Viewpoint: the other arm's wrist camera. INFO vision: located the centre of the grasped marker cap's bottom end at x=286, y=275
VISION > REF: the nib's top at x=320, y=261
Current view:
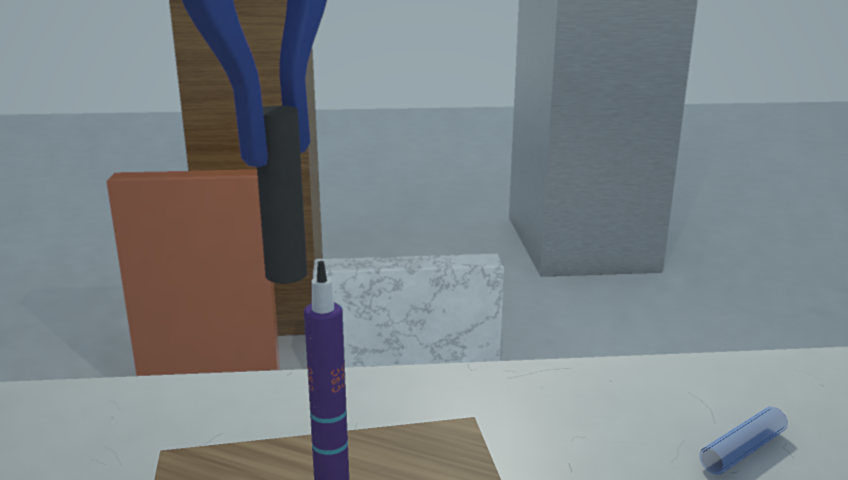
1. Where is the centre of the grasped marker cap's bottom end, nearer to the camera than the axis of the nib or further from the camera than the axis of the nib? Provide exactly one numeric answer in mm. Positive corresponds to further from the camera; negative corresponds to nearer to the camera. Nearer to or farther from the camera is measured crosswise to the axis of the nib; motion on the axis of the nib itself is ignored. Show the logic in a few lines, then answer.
Lower end at x=286, y=275, nib at x=320, y=261
Gap along the axis ≈ 0.1 mm
Pushed straight on, it lands at x=286, y=276
Its miss has a component of 11.9 px nearer to the camera
Scale that way ≈ 1.51 px/mm
Offset = 11.9 / 1.51 = 7.9 mm
Answer: -7.9
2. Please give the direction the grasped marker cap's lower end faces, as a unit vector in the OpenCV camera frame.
[0.00, 0.93, 0.37]
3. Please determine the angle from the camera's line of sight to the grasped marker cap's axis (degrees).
66
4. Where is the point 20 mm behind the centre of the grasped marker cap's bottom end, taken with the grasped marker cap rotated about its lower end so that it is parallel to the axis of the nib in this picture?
x=281, y=202
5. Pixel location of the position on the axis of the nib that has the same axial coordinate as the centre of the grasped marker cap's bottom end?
x=320, y=261
